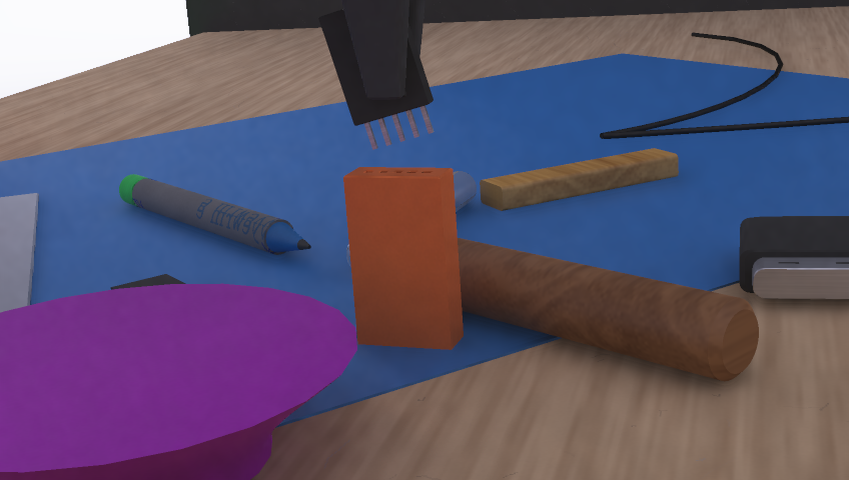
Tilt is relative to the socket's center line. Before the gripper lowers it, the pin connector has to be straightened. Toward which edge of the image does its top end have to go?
Right
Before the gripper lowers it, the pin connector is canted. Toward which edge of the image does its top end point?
Left
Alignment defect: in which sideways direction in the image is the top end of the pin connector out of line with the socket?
Left
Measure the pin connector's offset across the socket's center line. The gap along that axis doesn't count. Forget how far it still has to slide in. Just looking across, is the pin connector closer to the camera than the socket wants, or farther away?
farther away
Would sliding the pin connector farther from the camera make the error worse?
Yes
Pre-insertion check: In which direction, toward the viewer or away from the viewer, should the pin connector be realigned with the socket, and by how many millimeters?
Toward the viewer, 5.3 mm
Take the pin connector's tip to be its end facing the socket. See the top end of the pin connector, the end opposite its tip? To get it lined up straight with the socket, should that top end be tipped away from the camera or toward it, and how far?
Toward the camera, 5 degrees.
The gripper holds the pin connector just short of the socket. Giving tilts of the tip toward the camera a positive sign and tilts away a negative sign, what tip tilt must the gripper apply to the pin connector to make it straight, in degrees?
-5°
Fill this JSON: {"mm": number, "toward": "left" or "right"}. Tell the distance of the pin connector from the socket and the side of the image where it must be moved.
{"mm": 1.7, "toward": "left"}
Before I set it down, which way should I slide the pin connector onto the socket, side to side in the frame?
Left
